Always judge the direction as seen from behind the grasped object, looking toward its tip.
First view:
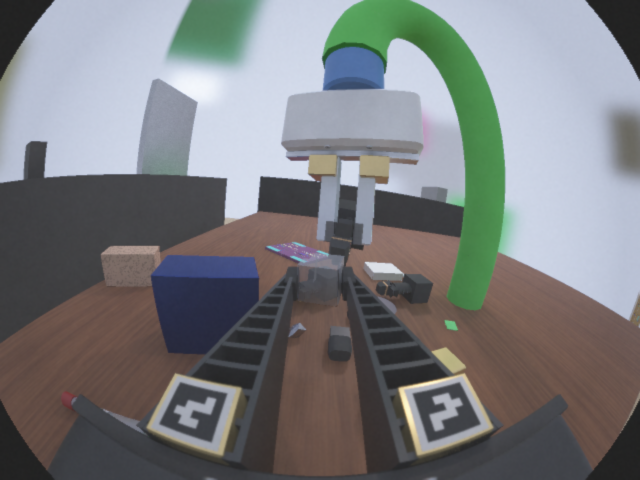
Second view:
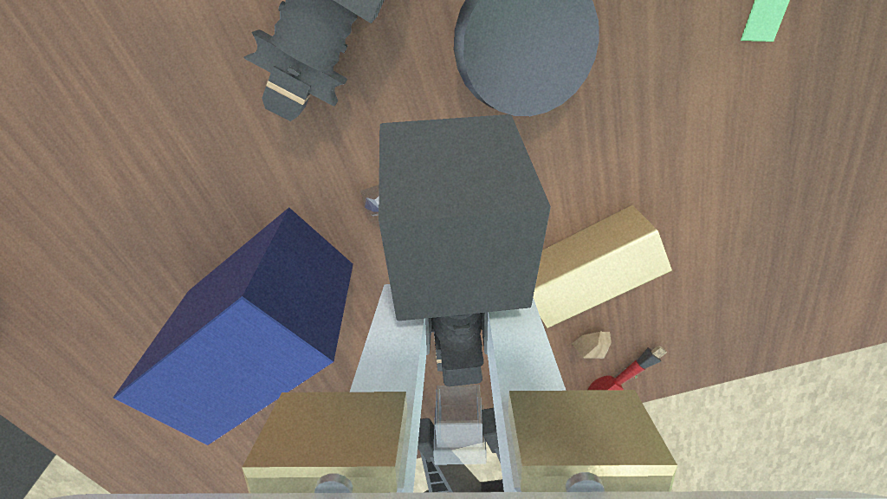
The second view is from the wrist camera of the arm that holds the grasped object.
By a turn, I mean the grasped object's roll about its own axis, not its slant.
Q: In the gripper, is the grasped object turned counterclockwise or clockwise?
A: Counterclockwise
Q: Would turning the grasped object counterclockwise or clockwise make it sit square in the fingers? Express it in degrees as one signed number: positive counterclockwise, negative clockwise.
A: -6
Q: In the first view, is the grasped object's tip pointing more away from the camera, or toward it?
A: Toward
